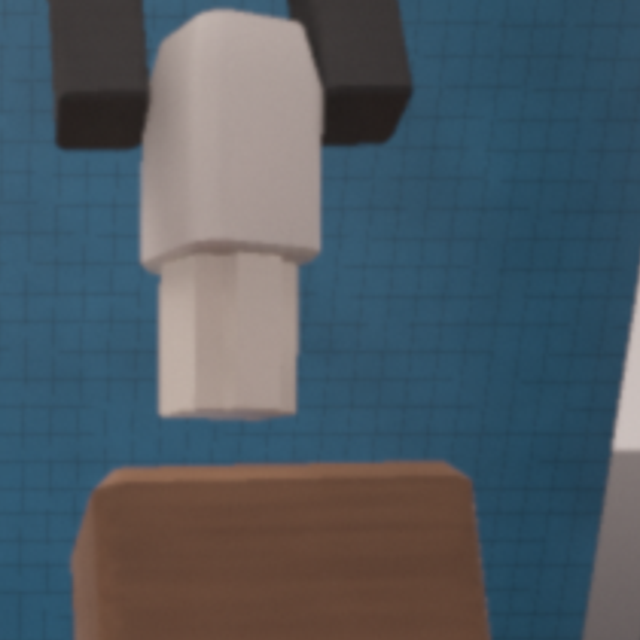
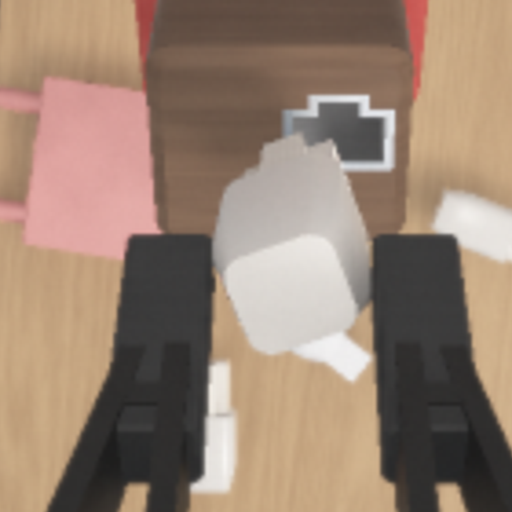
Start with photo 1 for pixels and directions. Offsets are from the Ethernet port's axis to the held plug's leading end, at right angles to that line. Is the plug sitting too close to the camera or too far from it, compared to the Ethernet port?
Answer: Too far
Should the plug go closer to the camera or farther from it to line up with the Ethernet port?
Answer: Closer
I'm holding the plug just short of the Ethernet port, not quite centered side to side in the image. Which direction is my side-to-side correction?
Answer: Leftward.
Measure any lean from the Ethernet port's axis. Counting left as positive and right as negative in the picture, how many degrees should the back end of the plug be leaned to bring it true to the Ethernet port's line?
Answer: 4°
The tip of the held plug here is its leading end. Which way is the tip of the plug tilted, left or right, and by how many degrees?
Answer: Left, 4 degrees
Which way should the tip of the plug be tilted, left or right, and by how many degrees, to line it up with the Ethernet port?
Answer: Right, 4 degrees
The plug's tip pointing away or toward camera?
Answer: away
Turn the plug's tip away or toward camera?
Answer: toward
